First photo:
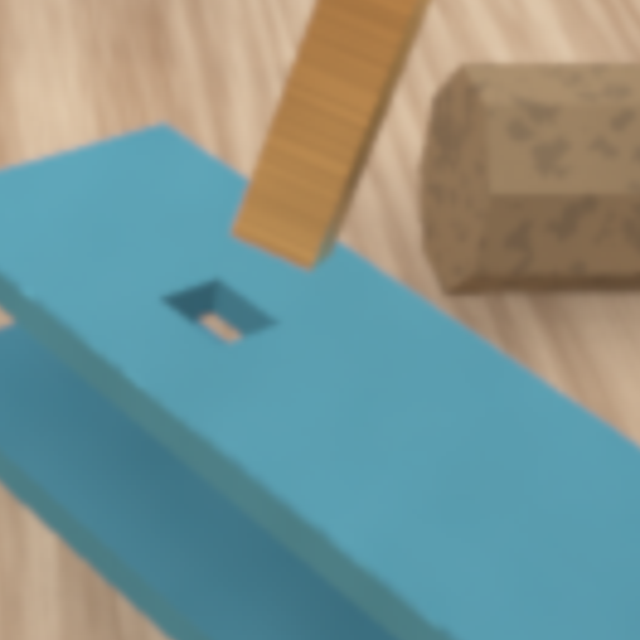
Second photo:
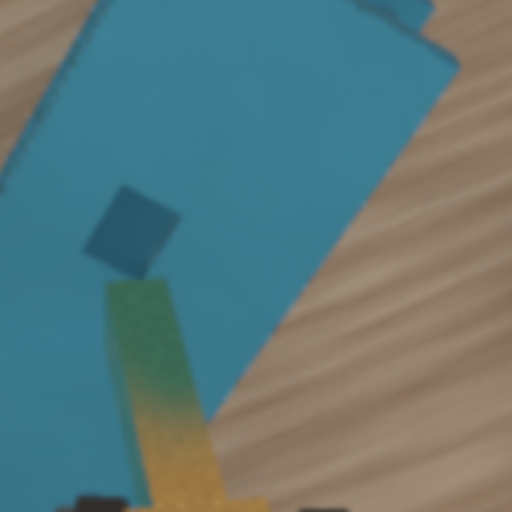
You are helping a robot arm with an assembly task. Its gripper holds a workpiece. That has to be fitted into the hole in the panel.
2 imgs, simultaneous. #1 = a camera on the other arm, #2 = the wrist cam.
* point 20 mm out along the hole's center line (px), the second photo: x=116, y=318
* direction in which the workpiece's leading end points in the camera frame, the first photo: [-0.26, 0.81, 0.53]

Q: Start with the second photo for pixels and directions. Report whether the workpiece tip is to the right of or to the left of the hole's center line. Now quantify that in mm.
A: right, 1.9 mm

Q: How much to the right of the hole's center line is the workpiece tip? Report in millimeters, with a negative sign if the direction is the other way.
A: 1.9
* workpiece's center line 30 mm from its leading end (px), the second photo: x=179, y=495
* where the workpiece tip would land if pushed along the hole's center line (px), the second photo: x=140, y=273

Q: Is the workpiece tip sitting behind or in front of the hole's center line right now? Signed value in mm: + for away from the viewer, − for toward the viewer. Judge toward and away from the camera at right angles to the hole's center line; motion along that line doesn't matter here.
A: 5.2

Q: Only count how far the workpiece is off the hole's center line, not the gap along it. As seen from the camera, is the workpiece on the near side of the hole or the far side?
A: far

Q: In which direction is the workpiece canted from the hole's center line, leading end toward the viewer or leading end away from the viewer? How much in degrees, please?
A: toward, 6°

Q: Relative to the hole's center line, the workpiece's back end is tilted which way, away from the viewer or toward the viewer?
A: away
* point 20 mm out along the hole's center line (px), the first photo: x=243, y=146
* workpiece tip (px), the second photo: x=134, y=311

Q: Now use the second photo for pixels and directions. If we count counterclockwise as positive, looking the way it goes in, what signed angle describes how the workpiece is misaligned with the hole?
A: 27°

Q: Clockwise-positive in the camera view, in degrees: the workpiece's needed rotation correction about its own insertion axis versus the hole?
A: 27°
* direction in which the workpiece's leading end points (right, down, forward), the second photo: [-0.25, -0.54, 0.81]
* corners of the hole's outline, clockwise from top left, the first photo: x=158, y=297, x=218, y=278, x=280, y=323, x=220, y=345
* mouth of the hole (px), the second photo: x=131, y=234
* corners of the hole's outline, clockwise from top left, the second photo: x=122, y=183, x=183, y=216, x=140, y=283, x=80, y=251

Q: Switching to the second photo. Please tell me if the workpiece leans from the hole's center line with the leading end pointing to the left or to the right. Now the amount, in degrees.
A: left, 14°

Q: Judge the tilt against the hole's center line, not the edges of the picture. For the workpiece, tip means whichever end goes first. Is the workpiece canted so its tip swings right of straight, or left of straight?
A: Left
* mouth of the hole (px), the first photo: x=219, y=310
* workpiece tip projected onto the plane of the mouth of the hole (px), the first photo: x=268, y=320
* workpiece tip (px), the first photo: x=280, y=245
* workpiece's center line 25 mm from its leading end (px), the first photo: x=366, y=21

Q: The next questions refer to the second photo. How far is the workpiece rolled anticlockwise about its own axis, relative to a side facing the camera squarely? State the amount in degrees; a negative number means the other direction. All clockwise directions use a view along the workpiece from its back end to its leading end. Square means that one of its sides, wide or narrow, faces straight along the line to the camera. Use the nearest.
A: -11
